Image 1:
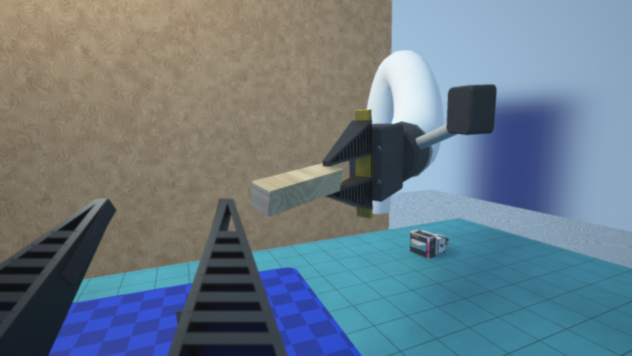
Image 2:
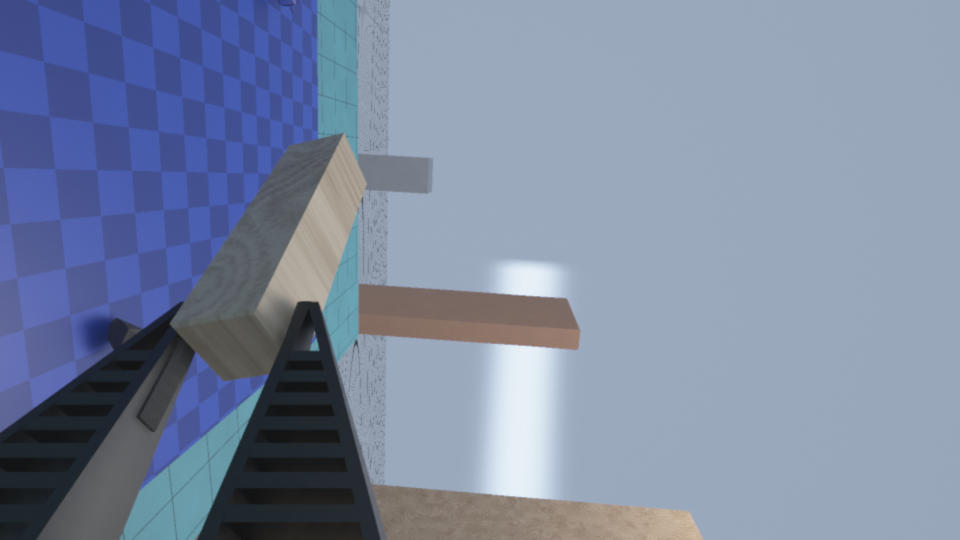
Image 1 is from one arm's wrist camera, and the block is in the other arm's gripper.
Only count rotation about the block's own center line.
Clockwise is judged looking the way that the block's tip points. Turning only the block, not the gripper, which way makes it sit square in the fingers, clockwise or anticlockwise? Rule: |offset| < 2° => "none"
clockwise
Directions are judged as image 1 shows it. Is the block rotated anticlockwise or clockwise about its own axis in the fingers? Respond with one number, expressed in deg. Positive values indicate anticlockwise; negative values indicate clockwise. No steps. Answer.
-13
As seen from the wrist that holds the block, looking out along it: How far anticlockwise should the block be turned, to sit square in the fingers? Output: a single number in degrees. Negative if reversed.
-13
